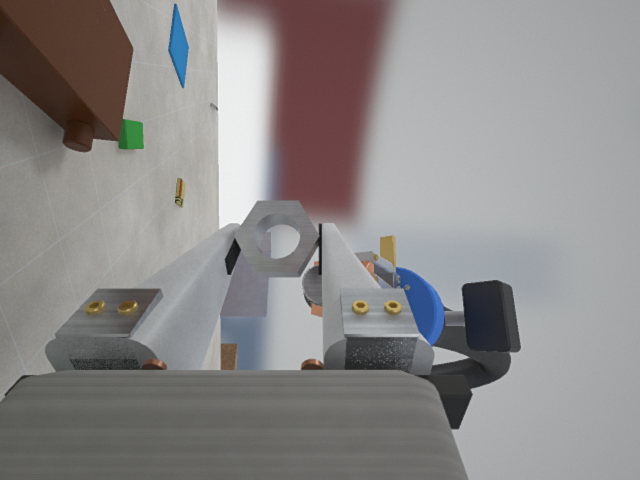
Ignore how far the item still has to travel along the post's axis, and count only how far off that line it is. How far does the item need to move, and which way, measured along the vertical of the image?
18.5 mm toward the bottom
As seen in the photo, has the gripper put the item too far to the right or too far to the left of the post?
It has put it too far to the left.
